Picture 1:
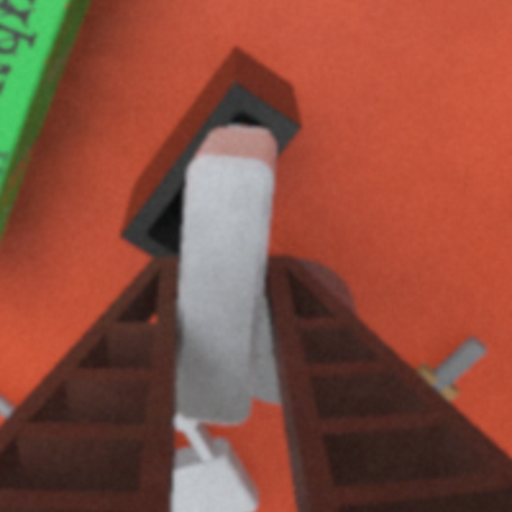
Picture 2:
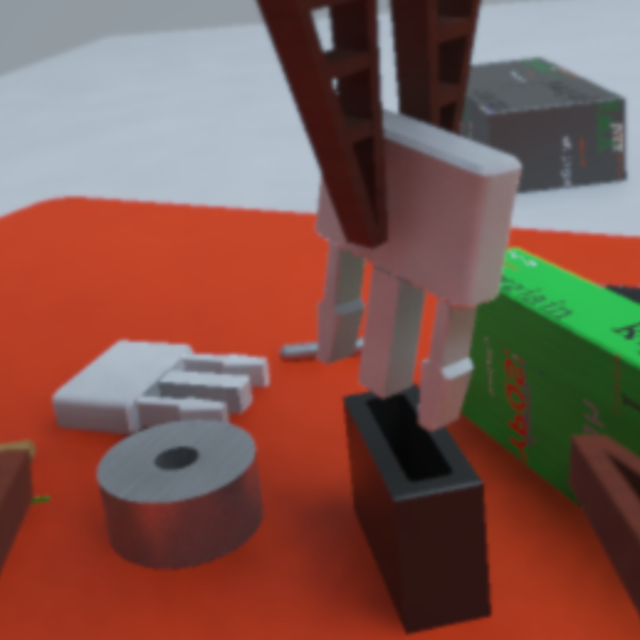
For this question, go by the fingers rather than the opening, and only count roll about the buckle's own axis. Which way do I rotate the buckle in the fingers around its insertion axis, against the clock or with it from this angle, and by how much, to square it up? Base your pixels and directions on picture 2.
Against the clock, 5°
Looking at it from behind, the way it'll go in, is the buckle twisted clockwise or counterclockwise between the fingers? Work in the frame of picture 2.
clockwise
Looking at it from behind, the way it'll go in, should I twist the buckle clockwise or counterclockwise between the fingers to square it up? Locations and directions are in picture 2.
counterclockwise
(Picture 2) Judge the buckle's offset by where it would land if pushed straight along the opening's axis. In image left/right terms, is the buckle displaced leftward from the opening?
Yes
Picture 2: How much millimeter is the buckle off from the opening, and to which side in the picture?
3.2 mm to the left
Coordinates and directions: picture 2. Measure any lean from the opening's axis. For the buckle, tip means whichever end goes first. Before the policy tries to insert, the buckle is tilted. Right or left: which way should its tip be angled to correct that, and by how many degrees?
Right, 11 degrees
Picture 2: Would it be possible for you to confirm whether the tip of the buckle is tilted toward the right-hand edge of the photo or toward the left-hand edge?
It is tilted toward the left-hand edge.
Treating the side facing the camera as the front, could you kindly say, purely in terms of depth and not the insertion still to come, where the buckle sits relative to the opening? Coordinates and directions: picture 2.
In front of it
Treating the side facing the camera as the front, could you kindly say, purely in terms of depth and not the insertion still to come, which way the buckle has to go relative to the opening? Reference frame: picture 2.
Toward the back
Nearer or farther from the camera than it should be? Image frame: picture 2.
nearer
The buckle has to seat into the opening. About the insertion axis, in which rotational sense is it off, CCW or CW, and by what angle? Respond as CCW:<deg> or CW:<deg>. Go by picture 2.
CCW:31
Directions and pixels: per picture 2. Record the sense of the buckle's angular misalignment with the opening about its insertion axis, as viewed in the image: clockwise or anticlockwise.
anticlockwise
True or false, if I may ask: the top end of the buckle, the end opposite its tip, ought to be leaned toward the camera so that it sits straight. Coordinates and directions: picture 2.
False
